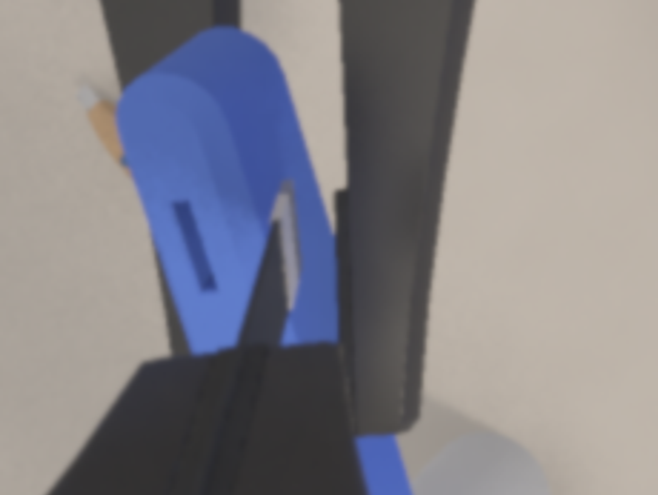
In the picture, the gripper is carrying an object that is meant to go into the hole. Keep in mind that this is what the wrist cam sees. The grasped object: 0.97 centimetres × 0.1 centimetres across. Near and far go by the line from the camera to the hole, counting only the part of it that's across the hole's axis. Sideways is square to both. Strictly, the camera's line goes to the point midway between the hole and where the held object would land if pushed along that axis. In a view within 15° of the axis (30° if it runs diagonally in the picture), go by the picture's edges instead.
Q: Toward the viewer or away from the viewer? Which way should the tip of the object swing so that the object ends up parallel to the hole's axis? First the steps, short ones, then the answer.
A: Tip at (292, 223)
20 mm back along its center line: (268, 313)
If it were straight, that would be at (197, 327)
The difference has a component of 48.6 px toward the viewer
At about 8.7 px/mm, that's 48.6 / 8.7 = 5.6 mm
Its rear end leans asin(5.6 / 20) = 16° that way, so its tip points away from the viewer
Answer: toward

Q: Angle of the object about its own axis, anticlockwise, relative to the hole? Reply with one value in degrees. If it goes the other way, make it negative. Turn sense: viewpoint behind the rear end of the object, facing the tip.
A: -10

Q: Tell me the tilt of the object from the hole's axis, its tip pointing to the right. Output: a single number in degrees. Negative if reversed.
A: -11

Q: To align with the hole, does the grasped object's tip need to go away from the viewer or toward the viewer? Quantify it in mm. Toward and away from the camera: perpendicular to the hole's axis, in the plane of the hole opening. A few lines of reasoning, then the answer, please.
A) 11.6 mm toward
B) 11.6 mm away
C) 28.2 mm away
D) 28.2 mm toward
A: Tip at (292, 223), hole at (193, 247)
Gap along the axis ≈ 0.6 mm
Pushed straight in, it lands at (295, 220)
Its miss has a component of 88.8 px toward the viewer
Scale that way ≈ 7.66 px/mm
Offset = 88.8 / 7.66 = 11.6 mm
Answer: B

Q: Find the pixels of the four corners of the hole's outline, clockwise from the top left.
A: (170, 203), (187, 201), (217, 291), (199, 293)

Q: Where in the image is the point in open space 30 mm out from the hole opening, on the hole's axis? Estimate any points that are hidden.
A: (24, 415)

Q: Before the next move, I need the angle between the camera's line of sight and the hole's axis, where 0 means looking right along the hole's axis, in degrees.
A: 41

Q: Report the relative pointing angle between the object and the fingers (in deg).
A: 0
